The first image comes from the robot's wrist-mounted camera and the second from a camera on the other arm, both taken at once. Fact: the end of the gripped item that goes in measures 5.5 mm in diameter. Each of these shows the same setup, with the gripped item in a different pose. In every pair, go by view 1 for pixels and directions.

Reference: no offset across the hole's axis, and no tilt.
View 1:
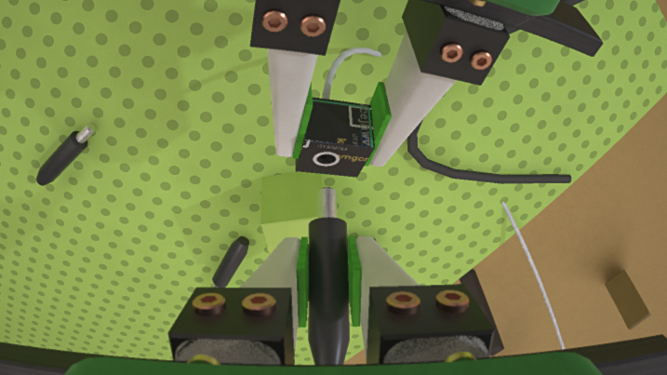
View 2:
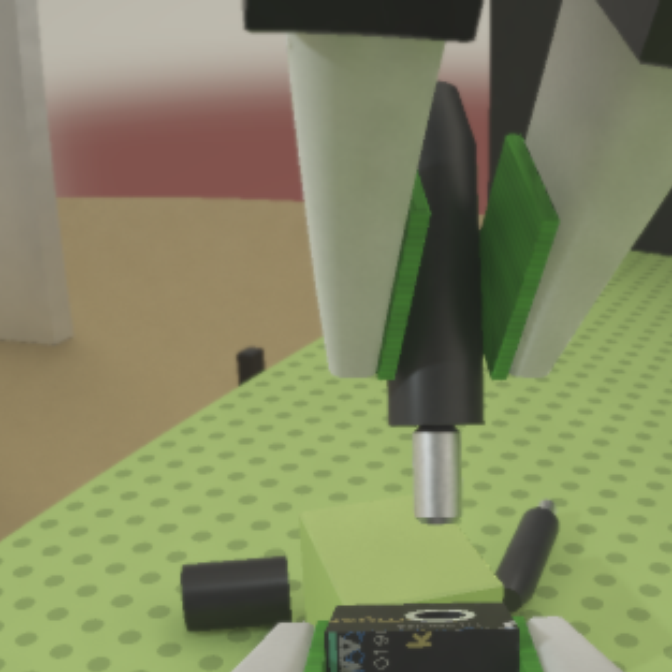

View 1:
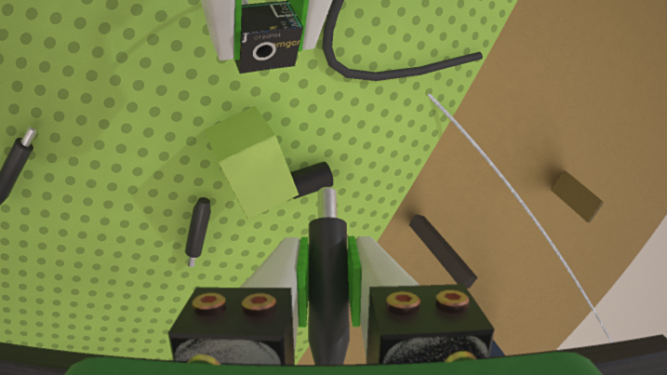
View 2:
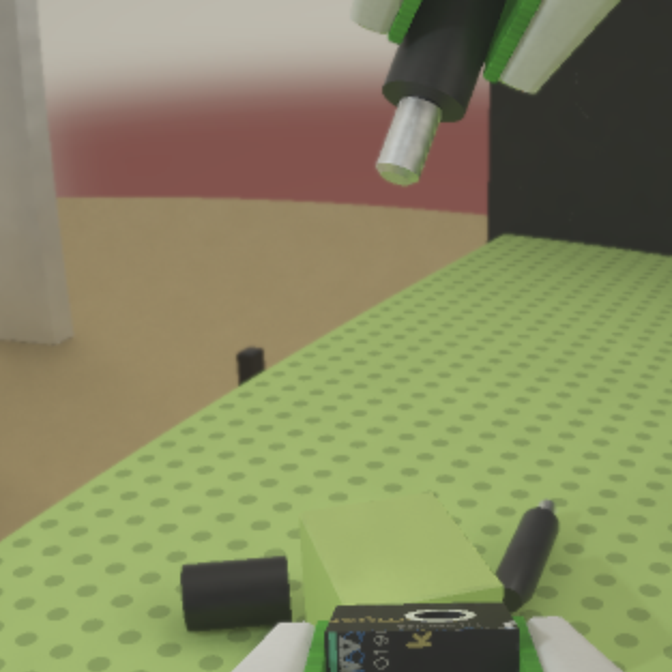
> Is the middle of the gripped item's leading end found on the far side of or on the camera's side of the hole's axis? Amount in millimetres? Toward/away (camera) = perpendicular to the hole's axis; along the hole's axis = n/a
Far side, 9 mm

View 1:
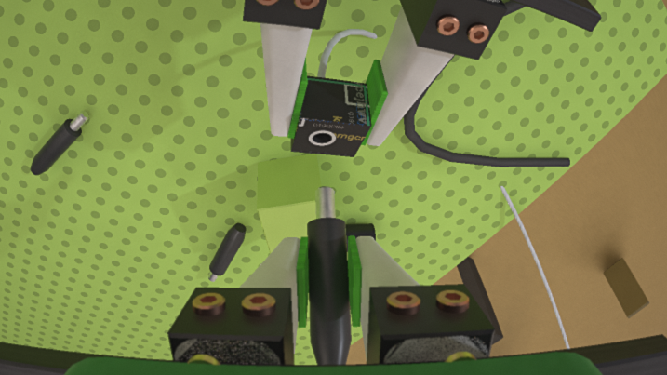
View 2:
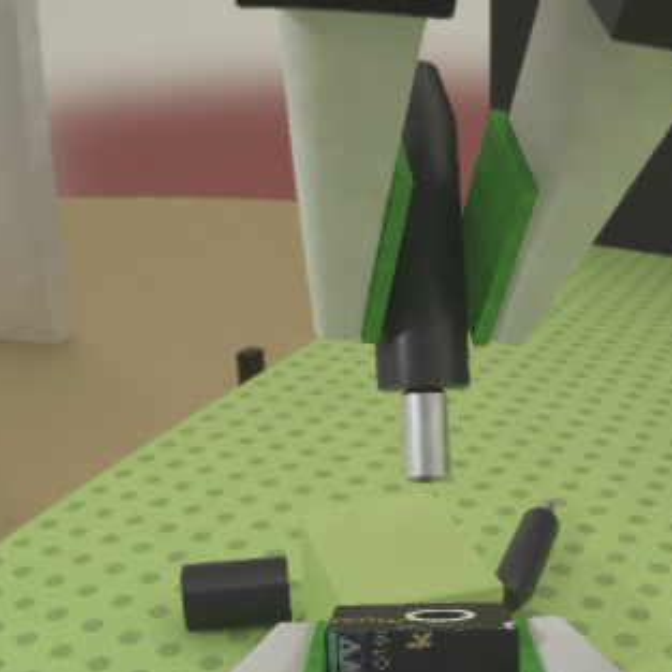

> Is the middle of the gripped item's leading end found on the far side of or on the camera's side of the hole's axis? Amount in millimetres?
Far side, 4 mm

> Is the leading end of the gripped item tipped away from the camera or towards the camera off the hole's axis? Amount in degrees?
Towards, 1 degree
